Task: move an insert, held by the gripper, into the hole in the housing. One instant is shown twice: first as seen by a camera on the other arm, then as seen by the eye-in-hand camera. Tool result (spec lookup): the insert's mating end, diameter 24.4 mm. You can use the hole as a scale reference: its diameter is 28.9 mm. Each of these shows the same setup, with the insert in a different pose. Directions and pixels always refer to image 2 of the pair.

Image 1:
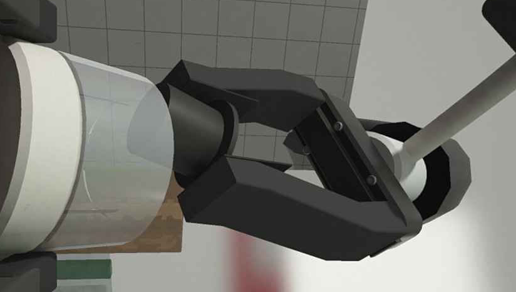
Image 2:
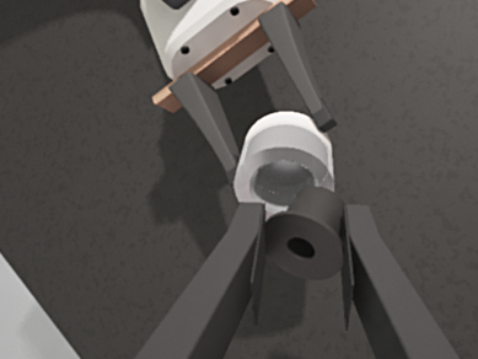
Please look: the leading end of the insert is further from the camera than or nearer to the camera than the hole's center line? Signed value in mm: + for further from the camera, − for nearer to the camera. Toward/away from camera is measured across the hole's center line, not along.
-1.3

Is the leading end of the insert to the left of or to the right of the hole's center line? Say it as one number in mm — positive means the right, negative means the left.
16.1

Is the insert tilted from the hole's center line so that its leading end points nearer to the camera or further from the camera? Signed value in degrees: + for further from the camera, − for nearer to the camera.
0

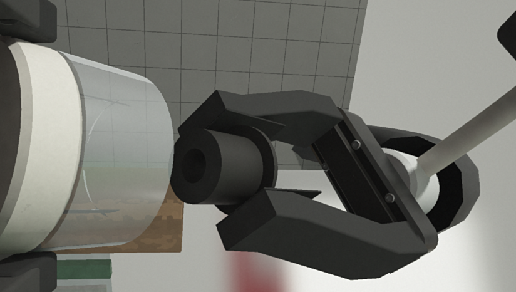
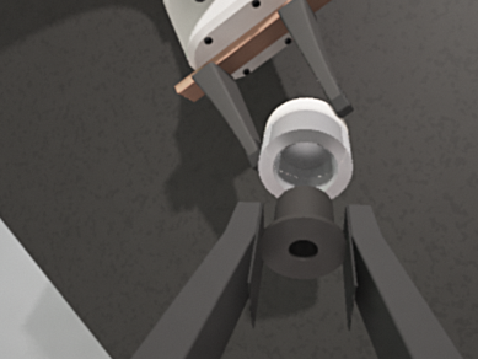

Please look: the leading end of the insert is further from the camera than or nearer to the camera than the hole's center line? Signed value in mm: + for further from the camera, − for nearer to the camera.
0.0

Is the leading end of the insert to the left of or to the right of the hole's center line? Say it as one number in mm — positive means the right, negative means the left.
0.0

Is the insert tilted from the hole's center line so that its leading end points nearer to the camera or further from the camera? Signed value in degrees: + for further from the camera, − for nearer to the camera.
0

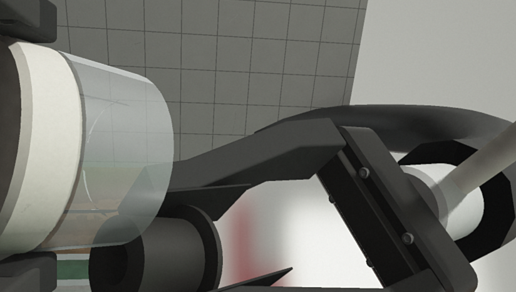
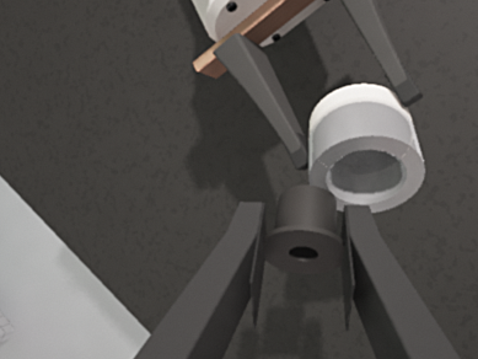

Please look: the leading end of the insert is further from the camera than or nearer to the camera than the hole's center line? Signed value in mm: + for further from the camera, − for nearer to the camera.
12.2

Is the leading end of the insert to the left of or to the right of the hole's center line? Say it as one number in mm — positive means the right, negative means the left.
-24.2

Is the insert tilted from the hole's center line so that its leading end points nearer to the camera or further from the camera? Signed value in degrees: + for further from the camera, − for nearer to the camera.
-2

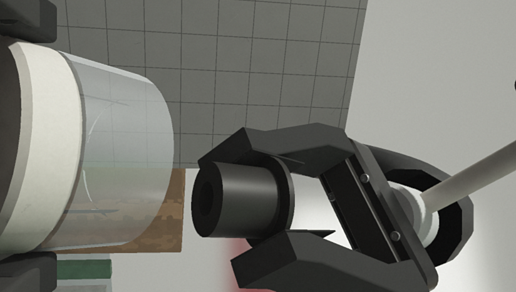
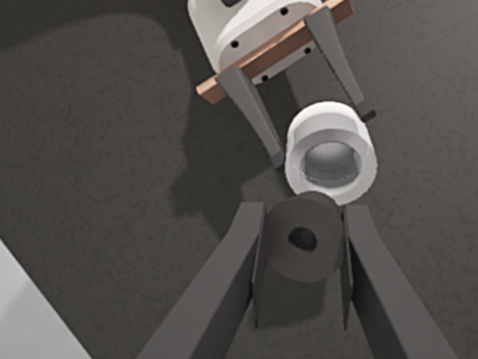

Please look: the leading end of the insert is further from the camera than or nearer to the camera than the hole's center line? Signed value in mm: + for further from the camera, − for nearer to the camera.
2.8

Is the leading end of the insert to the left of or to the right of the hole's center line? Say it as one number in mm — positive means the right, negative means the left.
-10.0

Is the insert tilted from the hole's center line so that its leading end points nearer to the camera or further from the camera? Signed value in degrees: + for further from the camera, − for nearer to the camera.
19

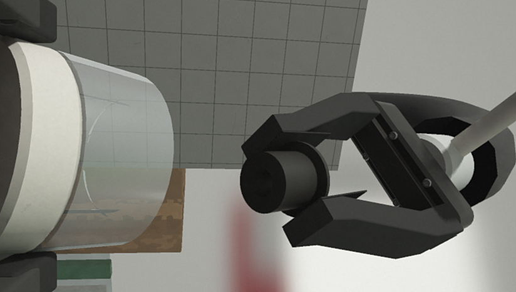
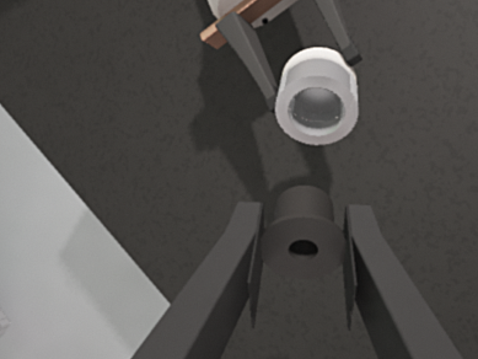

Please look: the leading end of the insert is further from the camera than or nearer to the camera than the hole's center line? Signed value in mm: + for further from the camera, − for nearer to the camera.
3.4

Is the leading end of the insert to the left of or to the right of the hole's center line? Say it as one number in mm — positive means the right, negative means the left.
-2.0

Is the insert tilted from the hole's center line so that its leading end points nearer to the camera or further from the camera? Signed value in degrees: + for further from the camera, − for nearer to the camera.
7

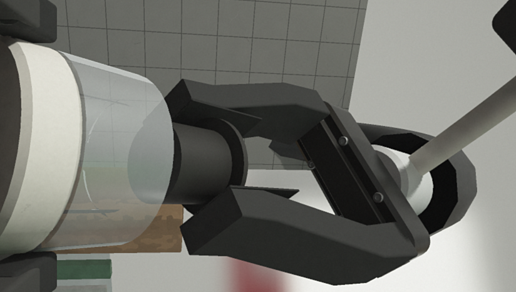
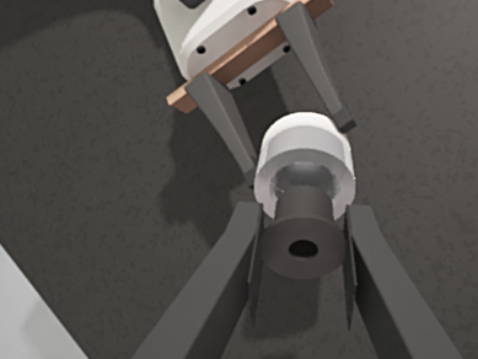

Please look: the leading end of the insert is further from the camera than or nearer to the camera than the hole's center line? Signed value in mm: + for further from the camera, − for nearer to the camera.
0.0

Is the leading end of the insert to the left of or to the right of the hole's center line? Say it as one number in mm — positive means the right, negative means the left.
0.0

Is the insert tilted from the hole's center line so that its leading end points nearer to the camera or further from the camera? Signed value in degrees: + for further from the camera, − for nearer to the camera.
0
